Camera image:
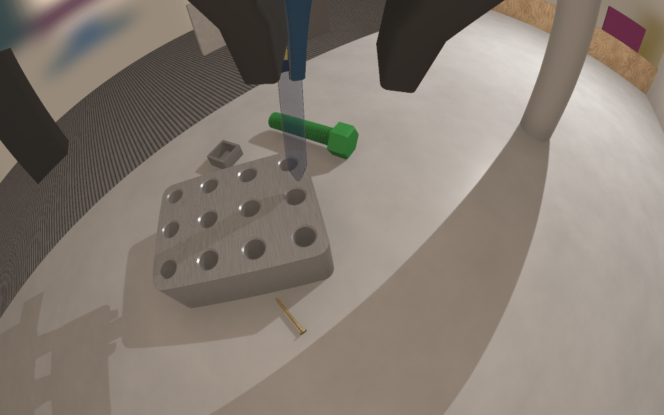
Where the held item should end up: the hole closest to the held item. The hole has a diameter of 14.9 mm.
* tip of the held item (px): [298, 179]
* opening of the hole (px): [294, 195]
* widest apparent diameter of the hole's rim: 20 px
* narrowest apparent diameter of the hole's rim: 16 px
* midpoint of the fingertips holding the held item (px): [291, 74]
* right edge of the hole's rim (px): [304, 192]
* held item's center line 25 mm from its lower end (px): [295, 150]
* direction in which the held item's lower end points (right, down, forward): [0.00, 0.72, 0.70]
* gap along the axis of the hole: 8 mm
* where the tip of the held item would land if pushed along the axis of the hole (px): [300, 186]
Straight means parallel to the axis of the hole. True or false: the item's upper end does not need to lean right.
true
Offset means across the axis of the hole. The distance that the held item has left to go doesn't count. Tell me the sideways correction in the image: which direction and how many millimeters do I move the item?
Left, 5 mm
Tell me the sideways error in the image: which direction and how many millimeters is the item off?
Right, 5 mm
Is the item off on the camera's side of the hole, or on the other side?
the other side
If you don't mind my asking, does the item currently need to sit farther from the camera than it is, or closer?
closer
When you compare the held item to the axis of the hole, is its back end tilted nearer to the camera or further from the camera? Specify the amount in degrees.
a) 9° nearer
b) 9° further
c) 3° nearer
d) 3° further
b
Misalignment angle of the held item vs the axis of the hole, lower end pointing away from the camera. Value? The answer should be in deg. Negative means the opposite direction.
-9
